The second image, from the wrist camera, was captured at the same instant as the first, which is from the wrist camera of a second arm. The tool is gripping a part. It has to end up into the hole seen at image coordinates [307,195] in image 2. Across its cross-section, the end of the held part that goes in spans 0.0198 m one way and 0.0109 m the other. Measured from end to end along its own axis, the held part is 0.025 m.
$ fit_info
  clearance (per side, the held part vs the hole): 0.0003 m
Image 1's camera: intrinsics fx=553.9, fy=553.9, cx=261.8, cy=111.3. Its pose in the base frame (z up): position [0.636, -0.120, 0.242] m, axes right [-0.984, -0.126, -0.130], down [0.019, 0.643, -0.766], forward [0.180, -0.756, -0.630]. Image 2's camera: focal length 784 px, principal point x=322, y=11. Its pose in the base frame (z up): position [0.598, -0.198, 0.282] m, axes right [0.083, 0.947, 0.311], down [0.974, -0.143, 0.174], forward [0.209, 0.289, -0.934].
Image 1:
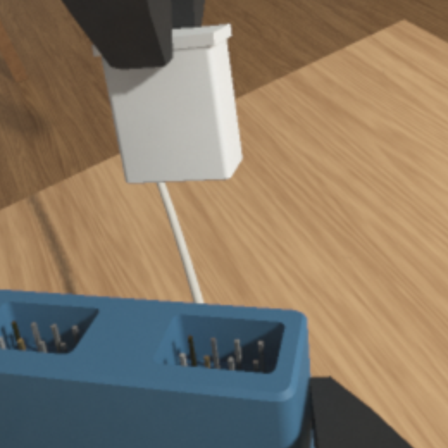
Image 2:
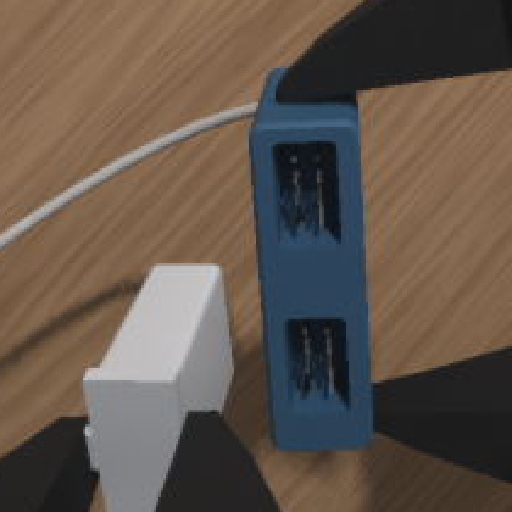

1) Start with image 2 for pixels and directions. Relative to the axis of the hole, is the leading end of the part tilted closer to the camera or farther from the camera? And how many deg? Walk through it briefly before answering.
If it were straight, the part would be seen about 35° from end-on
It's seen about 40° from end-on
Its back end leans 40 - 35 = 5° farther from the camera, so its leading end points closer to the camera
So: 5° closer

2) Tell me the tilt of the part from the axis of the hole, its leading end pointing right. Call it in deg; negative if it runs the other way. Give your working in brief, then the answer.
Leading end at x=193, y=320
20 mm back along its center line: x=153, y=419
If it were straight, that would be at x=165, y=411
The difference has a component of 10.2 px left
At about 7.75 px/mm, that's 10.2 / 7.75 = 1.3 mm
Its back end leans asin(1.3 / 20) = 4° that way, so its leading end points right
So: 4

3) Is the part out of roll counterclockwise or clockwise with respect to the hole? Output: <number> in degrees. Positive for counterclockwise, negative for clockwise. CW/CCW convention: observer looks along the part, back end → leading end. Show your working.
Across its leading end, its midline runs from x=159, y=320 to x=228, y=320
Matched to the hole, that would run from x=159, y=319 to x=228, y=320
So it's rolled about 1° counterclockwise
So: 1

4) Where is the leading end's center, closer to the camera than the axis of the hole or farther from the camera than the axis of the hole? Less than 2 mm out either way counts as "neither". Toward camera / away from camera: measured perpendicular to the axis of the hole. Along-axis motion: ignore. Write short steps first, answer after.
Image 2: leading end at x=193, y=320, hole at x=307, y=195
Image 1: leading end at x=185, y=170, hole at x=220, y=341
Let g be the gap along the axis, d the offset away from image 2's camera, and s the offset to the right in image 2
s ≈ -14.1 mm
In image 2 it looks 20.2 mm out along the axis: 0.43 g + 0.9 d + 0.1 s = 20.2
In image 1 it looks 30.1 mm out along the axis: 0.74 g + 0.39 d - 0.55 s = 30.1
Solving: g = 23.4 mm, d = 12.8 mm
So: Farther

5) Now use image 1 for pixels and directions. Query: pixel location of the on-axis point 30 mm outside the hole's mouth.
x=200, y=182

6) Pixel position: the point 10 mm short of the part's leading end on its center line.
x=177, y=119

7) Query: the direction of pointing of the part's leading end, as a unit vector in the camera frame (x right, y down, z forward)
[0.12, 0.96, 0.25]

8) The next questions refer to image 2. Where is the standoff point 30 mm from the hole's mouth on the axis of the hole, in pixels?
x=298, y=287

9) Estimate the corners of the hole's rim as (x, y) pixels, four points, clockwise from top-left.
x=271, y=143, x=336, y=140, x=342, y=246, x=278, y=249

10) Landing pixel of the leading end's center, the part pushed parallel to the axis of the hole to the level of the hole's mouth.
x=217, y=244

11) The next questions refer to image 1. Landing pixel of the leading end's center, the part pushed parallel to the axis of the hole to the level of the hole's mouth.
x=199, y=275
